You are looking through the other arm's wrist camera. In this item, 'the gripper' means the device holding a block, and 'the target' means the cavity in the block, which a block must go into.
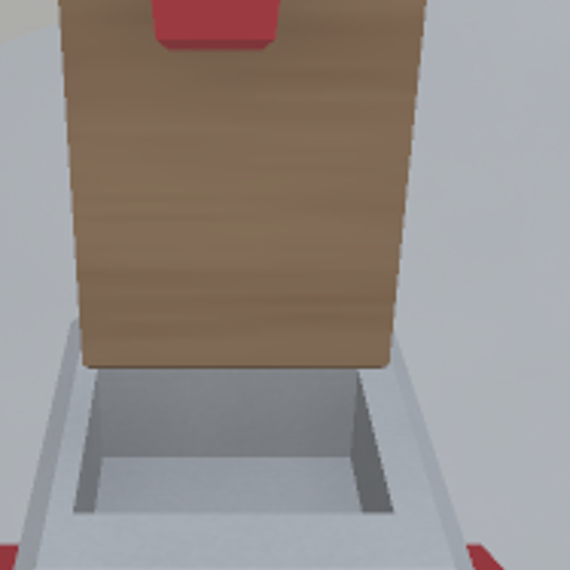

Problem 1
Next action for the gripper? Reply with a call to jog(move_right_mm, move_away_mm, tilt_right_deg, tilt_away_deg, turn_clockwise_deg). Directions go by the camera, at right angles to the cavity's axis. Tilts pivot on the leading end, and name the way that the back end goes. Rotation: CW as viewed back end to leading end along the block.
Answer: jog(0.0, 0.0, 0, 0, 0)

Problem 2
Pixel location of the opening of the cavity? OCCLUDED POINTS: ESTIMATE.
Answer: (230, 433)

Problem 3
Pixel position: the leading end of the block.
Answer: (232, 309)

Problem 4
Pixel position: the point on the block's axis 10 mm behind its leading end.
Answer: (234, 185)

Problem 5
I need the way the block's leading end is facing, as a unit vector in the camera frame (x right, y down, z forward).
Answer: [0.00, 0.83, 0.56]

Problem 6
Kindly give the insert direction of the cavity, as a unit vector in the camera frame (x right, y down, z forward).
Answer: [0.00, 0.83, 0.56]

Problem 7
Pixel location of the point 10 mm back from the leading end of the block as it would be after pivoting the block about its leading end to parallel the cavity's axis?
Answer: (234, 185)
